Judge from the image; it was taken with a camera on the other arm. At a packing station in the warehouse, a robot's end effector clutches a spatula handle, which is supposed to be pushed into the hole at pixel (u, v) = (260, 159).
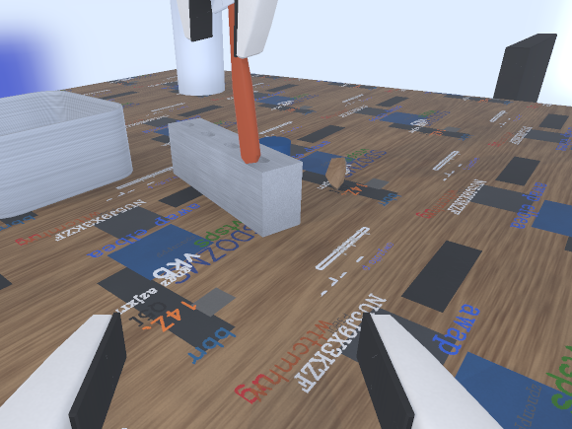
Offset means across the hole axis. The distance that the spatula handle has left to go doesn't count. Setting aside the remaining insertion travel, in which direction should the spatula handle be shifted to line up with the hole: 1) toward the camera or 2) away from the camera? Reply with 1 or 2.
2
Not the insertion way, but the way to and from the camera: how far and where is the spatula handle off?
12.4 mm too close to the camera
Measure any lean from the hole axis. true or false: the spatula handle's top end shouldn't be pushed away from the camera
true
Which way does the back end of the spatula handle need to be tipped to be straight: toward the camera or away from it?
The back end needs to be tipped toward the camera.
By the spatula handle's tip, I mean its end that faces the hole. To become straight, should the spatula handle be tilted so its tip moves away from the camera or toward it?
It should be tilted so its tip moves away from the camera.
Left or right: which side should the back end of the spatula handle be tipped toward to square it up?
Right
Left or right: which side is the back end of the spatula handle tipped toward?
Left
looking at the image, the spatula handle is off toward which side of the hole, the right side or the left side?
the left side
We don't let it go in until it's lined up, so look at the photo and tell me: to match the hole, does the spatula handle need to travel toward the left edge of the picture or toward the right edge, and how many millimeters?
Toward the right edge, 5.4 mm
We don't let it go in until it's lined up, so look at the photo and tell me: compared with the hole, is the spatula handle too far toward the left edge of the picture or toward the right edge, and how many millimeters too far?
Toward the left edge, 5.4 mm
